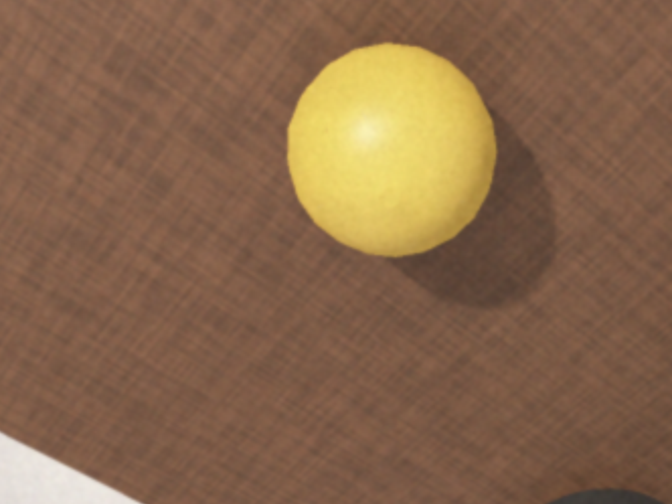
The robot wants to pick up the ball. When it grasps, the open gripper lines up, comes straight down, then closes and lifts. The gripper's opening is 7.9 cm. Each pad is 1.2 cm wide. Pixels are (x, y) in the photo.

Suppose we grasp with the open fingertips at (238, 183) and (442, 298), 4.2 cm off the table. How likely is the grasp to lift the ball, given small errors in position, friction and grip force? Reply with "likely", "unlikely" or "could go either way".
unlikely
